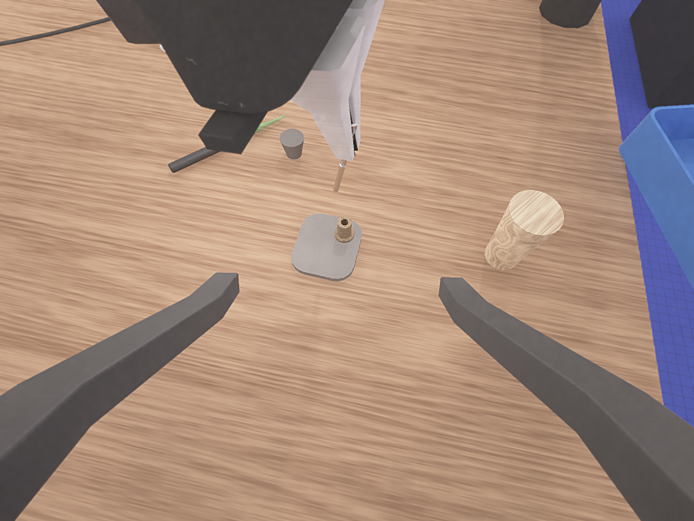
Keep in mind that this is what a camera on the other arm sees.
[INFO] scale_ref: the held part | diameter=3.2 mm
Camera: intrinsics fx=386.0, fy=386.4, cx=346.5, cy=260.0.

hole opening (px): (344, 222)
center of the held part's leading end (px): (335, 190)
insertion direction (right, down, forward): [-0.02, 0.45, 0.89]
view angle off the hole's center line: 32°
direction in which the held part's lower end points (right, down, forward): [-0.19, 0.42, 0.89]
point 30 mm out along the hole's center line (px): (345, 193)
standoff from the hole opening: 32.4 mm
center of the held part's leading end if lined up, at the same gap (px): (345, 190)
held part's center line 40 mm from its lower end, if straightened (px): (334, 137)
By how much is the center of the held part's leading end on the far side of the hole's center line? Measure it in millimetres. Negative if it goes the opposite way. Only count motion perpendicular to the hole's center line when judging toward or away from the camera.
0.4
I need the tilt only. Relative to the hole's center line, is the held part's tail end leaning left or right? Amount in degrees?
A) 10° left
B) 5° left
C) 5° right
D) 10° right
D
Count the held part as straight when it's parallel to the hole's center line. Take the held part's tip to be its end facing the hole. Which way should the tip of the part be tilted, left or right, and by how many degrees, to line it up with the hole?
Right, 10 degrees
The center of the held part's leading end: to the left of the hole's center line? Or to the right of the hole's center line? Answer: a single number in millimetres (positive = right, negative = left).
-5.4
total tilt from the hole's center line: 10°
